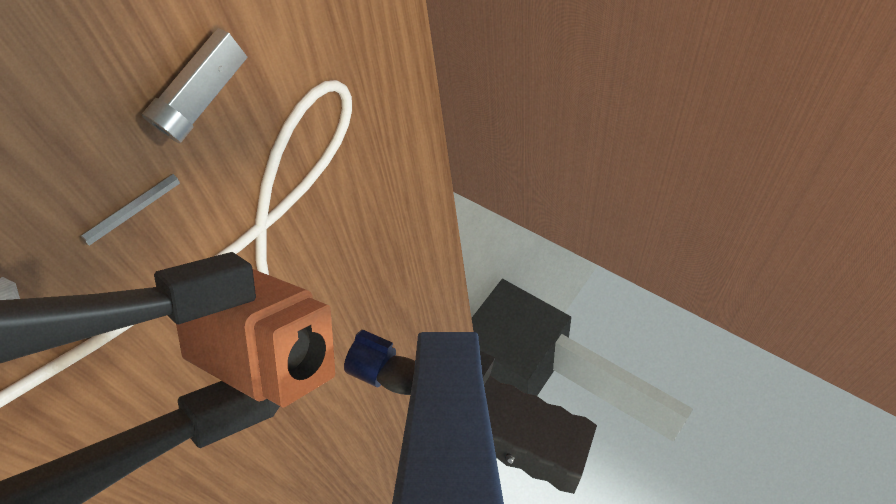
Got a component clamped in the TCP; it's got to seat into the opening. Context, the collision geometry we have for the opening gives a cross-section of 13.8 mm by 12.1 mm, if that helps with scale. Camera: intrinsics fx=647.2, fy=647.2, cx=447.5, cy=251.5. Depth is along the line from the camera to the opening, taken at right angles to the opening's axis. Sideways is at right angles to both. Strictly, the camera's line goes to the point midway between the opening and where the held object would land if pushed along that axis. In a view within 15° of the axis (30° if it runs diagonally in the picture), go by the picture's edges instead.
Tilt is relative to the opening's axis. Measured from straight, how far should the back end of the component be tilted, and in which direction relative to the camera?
20°, toward the camera

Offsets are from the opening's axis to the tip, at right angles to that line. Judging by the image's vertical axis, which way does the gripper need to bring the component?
Down

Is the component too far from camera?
Yes

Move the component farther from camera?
No

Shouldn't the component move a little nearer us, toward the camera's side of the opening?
Yes
